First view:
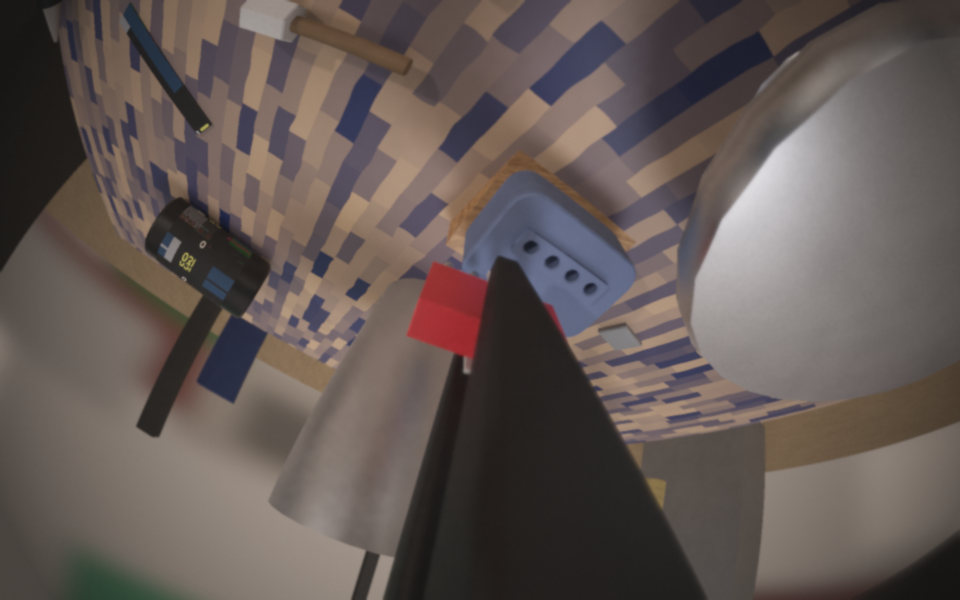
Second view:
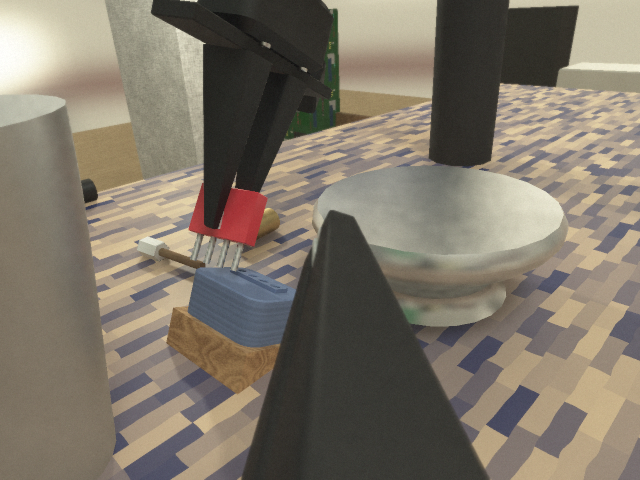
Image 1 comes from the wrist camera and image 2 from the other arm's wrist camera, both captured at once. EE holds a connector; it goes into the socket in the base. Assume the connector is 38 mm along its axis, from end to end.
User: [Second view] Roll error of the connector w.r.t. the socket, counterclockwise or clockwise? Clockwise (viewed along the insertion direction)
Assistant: Counterclockwise
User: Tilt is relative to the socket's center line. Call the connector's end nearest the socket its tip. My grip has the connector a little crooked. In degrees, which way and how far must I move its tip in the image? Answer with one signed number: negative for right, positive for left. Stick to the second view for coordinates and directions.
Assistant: -3.8°
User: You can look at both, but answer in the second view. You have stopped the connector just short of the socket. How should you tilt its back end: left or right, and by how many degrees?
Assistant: Left, 3.8°
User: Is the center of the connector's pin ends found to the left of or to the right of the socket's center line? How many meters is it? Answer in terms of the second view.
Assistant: 0.0223 m left
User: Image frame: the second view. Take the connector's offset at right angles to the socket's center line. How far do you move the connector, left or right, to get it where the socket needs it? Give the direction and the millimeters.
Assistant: 22.3 mm right
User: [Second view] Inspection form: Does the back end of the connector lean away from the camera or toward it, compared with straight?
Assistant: The back end leans 13.7° away from the camera.
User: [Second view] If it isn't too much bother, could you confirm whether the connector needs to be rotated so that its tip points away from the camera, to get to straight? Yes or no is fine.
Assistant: Yes
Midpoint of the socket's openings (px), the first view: (562,269)
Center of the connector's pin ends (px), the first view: (487,280)
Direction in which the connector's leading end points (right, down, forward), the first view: [0.00, -0.39, 0.92]
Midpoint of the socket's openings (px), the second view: (258,277)
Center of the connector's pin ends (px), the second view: (212,265)
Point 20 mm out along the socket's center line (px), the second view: (267,237)
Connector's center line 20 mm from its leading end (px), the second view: (224,225)
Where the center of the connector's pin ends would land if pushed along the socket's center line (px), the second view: (212,268)
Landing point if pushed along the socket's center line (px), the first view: (487,278)
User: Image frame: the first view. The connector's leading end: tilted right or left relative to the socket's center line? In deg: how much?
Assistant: 3.6° left
